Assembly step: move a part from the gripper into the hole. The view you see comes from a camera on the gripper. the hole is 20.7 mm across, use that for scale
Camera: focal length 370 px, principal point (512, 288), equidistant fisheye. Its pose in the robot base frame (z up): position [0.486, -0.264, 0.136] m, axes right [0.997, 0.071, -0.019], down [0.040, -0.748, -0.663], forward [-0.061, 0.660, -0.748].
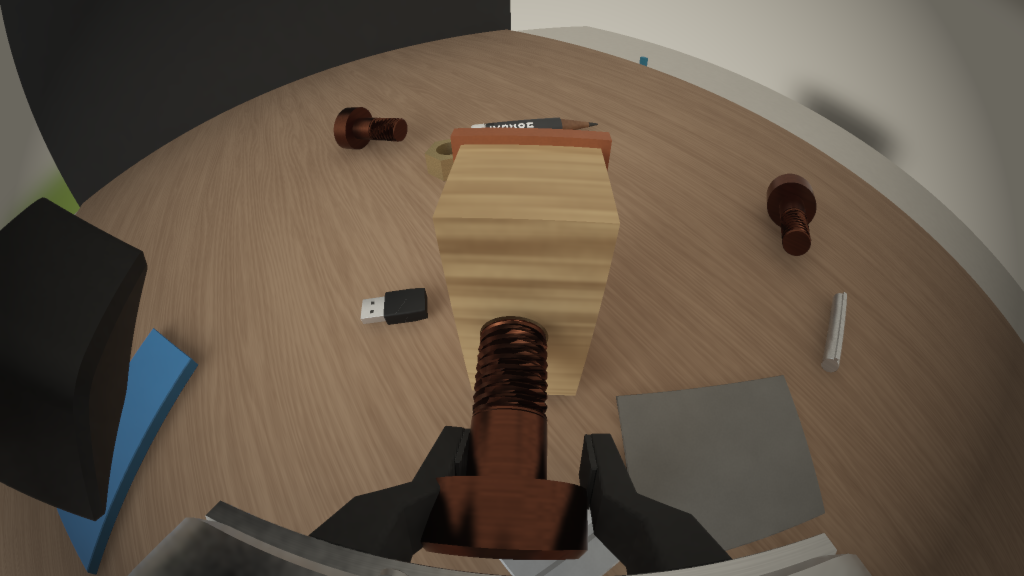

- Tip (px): (513, 337)
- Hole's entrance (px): (514, 336)
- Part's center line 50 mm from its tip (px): (504, 512)
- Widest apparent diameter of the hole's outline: 68 px
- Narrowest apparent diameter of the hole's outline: 38 px
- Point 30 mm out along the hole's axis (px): (506, 431)
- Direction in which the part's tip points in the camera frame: [0.04, -0.75, 0.66]
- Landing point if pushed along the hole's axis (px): (513, 331)
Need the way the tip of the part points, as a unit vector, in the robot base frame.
[-0.03, 1.00, 0.00]
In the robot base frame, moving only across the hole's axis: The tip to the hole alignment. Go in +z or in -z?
-z
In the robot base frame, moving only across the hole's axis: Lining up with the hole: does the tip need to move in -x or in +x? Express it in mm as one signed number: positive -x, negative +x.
0
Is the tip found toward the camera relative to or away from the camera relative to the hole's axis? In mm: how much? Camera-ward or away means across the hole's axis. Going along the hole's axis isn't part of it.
Toward, 3 mm
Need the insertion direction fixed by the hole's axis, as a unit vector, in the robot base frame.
[0.00, 1.00, 0.00]
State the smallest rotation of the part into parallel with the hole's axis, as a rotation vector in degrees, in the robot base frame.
[0, 0, -2]
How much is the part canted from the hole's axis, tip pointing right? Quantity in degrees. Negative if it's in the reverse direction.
-2
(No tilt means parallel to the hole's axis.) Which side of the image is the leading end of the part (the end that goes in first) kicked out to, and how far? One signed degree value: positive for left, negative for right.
2°
